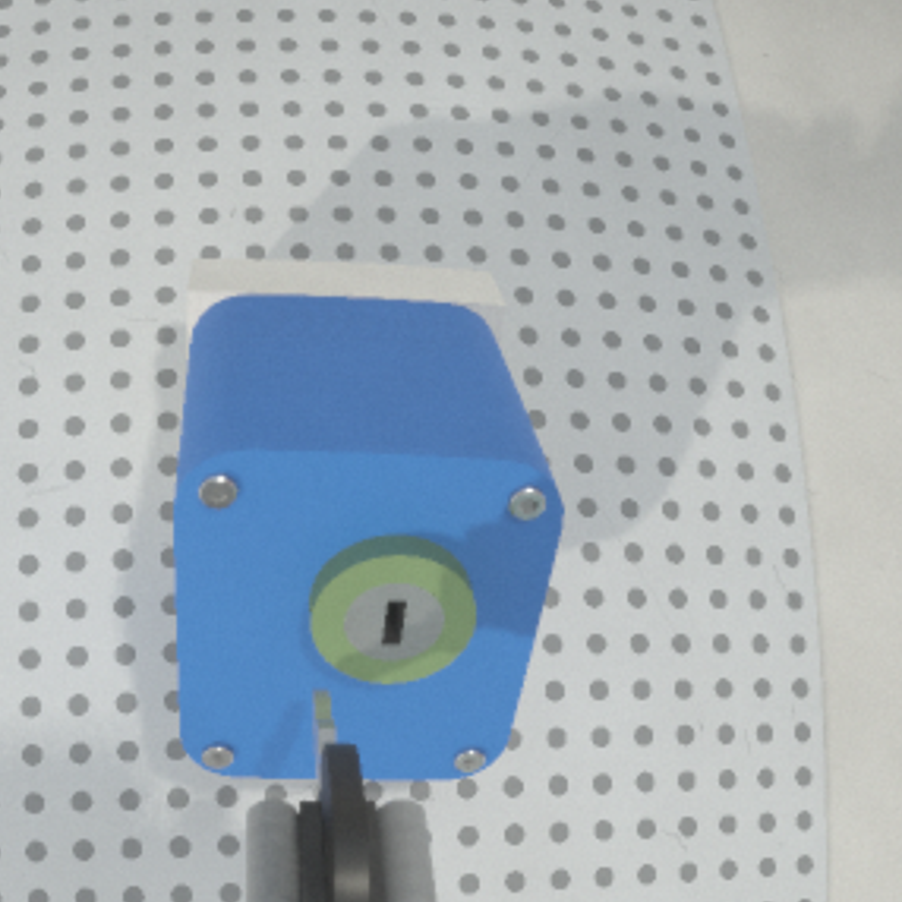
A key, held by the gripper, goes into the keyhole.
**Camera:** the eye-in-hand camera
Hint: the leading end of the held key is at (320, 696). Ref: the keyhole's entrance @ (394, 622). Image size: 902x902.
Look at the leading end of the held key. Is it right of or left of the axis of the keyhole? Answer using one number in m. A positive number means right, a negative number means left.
-0.0105
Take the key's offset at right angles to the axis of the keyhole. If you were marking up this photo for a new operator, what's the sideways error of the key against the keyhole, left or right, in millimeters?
Left, 10.5 mm
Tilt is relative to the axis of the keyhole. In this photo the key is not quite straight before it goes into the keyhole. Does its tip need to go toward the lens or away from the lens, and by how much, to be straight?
Toward the lens, 16°
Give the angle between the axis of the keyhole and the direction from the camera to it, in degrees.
40 degrees
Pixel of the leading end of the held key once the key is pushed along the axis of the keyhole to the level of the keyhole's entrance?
(319, 676)
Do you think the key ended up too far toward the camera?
No
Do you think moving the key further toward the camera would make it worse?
No
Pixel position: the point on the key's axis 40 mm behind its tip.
(338, 881)
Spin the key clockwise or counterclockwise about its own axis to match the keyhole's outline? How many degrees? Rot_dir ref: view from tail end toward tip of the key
Clockwise, 1 degree
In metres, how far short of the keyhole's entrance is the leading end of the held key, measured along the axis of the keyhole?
0.0039 m
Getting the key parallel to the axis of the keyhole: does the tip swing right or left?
Right
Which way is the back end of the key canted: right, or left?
It's canted right.
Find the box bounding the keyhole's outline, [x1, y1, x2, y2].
[381, 600, 407, 644]
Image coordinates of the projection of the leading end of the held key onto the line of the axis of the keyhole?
(397, 642)
